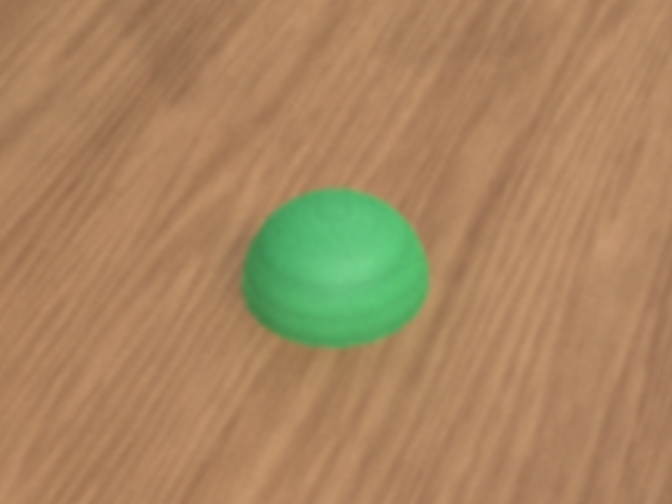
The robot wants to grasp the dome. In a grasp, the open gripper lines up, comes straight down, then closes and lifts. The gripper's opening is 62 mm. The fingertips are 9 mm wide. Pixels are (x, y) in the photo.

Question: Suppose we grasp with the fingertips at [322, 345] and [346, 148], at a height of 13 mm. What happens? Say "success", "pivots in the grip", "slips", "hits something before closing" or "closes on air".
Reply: slips
